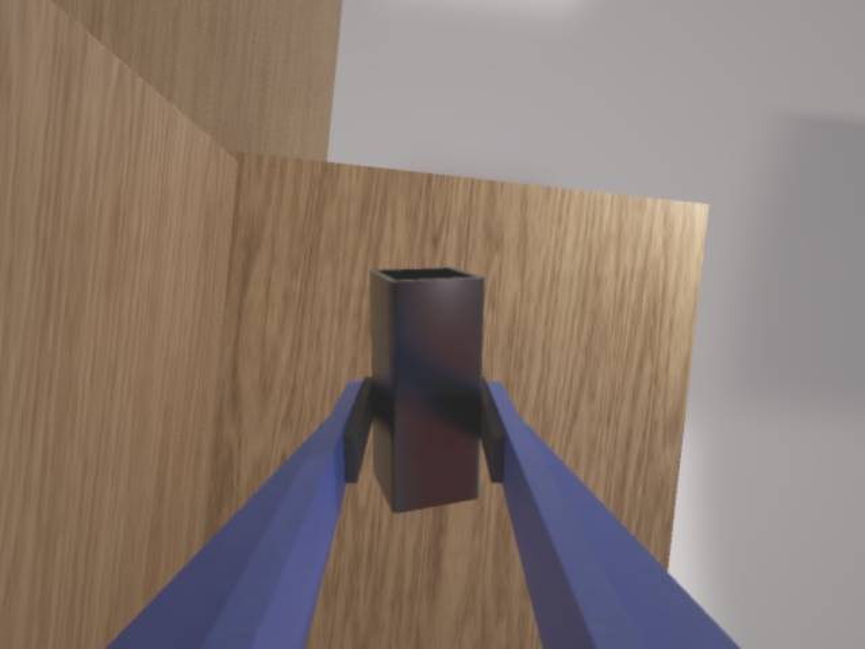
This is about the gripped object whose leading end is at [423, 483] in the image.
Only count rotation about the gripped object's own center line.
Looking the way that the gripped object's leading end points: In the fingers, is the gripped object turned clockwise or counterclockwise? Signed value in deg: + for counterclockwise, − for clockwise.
18
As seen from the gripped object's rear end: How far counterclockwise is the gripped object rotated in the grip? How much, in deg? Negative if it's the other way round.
18
